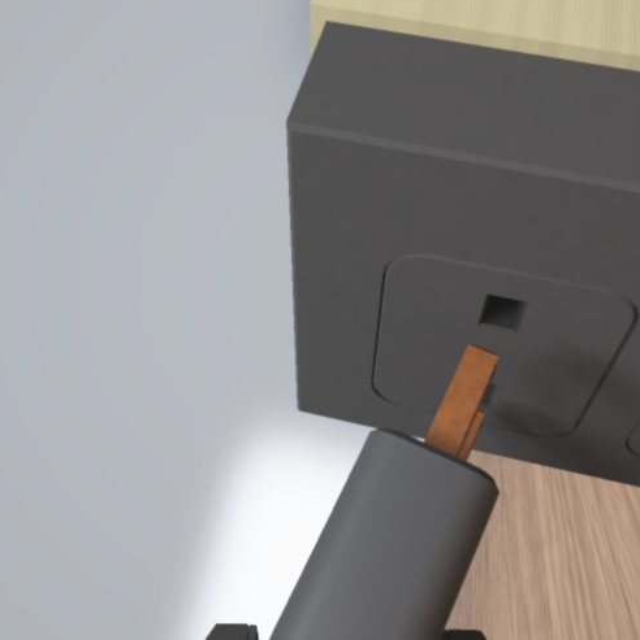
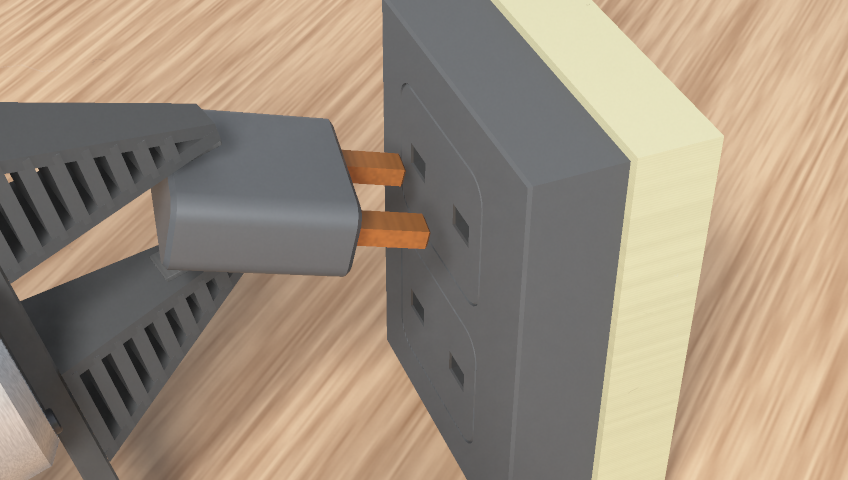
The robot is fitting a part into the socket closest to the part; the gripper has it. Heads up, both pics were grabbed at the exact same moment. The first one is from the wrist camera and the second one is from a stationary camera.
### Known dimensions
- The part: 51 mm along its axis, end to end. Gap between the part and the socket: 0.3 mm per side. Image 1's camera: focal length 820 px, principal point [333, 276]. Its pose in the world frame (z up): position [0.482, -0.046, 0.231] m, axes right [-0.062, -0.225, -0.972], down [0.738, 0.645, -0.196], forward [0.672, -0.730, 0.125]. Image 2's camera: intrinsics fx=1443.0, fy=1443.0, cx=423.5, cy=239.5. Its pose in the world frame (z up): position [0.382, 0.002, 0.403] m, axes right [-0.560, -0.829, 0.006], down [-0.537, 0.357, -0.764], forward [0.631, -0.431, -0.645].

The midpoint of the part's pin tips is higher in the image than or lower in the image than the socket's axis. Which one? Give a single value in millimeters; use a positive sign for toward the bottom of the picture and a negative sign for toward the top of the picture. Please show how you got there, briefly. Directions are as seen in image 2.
Leading end at [413, 199], socket at [438, 193]
Gap along the axis ≈ 6.0 mm
Pushed straight in, it lands at [441, 192]
Its miss has a component of 0.3 px toward the top of the picture
Scale that way ≈ 4.95 px/mm
Offset = 0.3 / 4.95 = 0.1 mm
=> -0.1
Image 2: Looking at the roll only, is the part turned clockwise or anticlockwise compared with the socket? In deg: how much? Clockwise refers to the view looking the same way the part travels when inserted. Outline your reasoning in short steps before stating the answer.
Across its leading end, its midline runs from [411, 208] to [415, 191]
Matched to the socket, that would run from [411, 207] to [415, 191]
So it's rolled about 2° anticlockwise
=> Anticlockwise, 2 degrees
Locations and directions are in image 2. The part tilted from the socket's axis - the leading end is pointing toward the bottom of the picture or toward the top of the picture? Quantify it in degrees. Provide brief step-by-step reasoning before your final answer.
Leading end at [413, 199]
50 mm back along its center line: [162, 185]
If it were straight, that would be at [169, 261]
The difference has a component of 76.3 px toward the top of the picture
At about 5.28 px/mm, that's 76.3 / 5.28 = 14.5 mm
Its tail end leans asin(14.5 / 50) = 17° that way, so its leading end points toward the bottom of the picture
=> Down, 17 degrees
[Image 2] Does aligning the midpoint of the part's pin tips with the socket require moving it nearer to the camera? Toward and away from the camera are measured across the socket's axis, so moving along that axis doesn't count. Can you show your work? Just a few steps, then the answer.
Image 2: leading end at [413, 199], socket at [438, 193]
Image 1: leading end at [477, 386], socket at [488, 356]
Let g be the gap along the axis, d the offset away from image 2's camera, and s the offset downward in image 2
s ≈ -0.1 mm
In image 2 it looks 5.2 mm out along the axis: 0.95 g + 0.32 d = 5.2
In image 1 it looks -1.0 mm across the axis (right is positive): 0.58 d + 0.81 s = -1.0
Solving: g = 6.0 mm, d = -1.6 mm
=> No
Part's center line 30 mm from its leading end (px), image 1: [386, 591]
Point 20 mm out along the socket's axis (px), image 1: [469, 484]
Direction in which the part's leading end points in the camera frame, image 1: [0.45, -0.81, 0.39]
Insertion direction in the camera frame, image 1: [0.23, -0.78, 0.58]
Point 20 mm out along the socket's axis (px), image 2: [346, 217]
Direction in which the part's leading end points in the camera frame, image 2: [0.95, 0.05, 0.31]
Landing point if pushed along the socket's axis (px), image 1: [482, 351]
